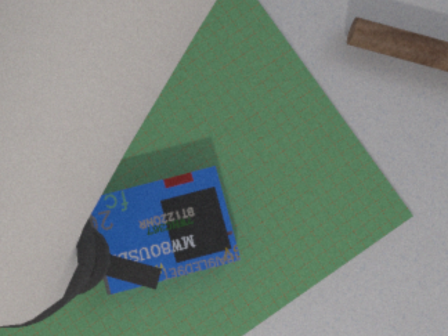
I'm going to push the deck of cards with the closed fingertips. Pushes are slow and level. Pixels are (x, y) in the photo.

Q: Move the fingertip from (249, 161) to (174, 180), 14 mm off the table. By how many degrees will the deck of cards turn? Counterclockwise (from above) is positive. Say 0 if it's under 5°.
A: 25

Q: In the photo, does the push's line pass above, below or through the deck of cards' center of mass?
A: Above it

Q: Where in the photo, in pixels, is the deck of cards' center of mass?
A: (162, 229)

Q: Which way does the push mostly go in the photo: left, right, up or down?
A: left
